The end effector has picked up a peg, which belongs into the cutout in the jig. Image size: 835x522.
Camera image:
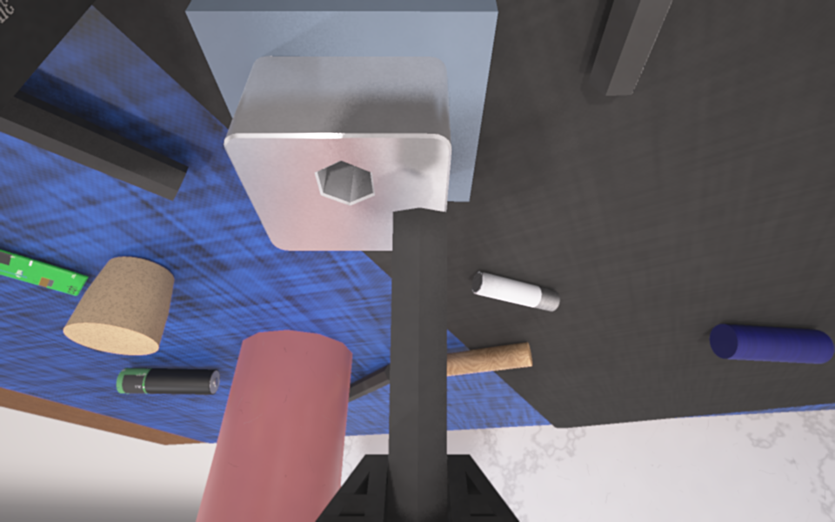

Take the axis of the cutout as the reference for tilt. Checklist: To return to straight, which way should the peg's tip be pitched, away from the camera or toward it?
The tip should be pitched 24° away from the camera.
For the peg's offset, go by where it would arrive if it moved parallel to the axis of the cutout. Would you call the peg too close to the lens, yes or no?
Yes
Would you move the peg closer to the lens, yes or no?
No
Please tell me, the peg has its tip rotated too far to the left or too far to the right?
Too far to the left.
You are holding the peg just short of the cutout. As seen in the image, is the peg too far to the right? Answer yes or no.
Yes
